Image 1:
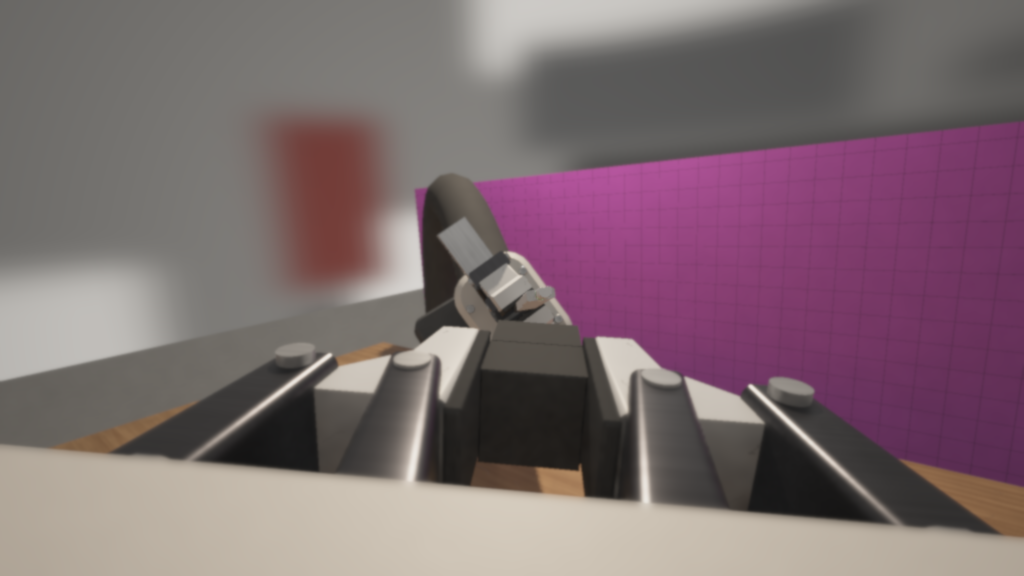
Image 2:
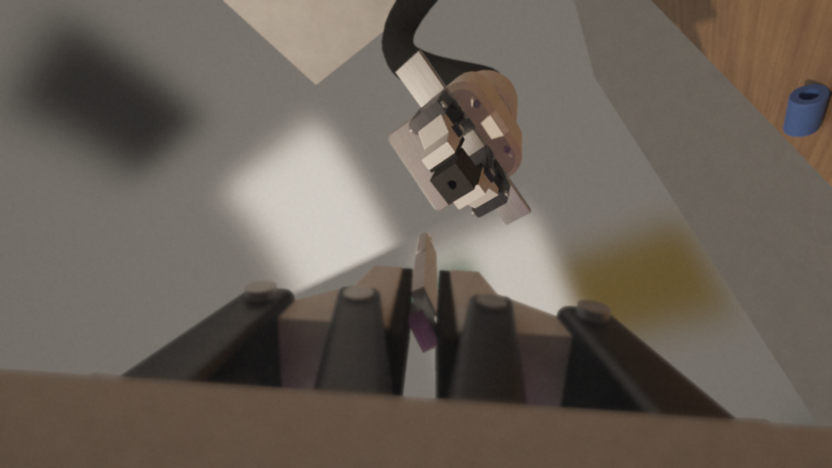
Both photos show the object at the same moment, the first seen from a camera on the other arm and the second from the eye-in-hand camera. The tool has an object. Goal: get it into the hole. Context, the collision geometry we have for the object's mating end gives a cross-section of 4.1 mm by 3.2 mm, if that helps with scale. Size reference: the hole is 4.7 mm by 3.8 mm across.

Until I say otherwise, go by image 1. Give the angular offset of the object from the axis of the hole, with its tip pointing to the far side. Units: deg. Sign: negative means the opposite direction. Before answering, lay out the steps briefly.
Tip at (545, 290)
50 mm back along its center line: (528, 303)
If it were straight, that would be at (546, 261)
The difference has a component of 41.2 px to the far side
At about 2.38 px/mm, that's 41.2 / 2.38 = 17.3 mm
Its tail end leans asin(17.3 / 50) = 20° that way, so its tip points to the near side
=> -20
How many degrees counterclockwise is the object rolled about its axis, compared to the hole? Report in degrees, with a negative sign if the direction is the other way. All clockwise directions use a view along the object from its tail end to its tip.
-12
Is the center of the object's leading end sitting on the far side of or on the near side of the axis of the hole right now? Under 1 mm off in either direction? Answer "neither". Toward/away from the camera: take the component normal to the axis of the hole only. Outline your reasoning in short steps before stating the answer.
Tip at (545, 290), hole at (535, 359)
Gap along the axis ≈ 43.8 mm
Pushed straight in, it lands at (543, 342)
Its miss has a component of 17.5 px to the near side
Scale that way ≈ 4.65 px/mm
Offset = 17.5 / 4.65 = 3.8 mm
=> near side
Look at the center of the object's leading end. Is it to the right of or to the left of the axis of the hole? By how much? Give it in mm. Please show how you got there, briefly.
Tip at (545, 290), hole at (535, 359)
Gap along the axis ≈ 43.8 mm
Pushed straight in, it lands at (543, 342)
Its miss has a component of 6.2 px right
Scale that way ≈ 4.96 px/mm
Offset = 6.2 / 4.96 = 1.2 mm
=> 1.2 mm right
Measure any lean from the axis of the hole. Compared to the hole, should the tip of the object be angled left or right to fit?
Left.
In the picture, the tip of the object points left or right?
right
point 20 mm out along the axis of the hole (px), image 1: (538, 328)
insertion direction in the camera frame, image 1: [-0.08, 0.23, -0.97]
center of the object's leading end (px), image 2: (427, 237)
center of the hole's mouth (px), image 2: (451, 185)
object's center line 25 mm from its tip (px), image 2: (426, 257)
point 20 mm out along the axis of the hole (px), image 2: (444, 203)
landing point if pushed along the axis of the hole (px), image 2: (447, 190)
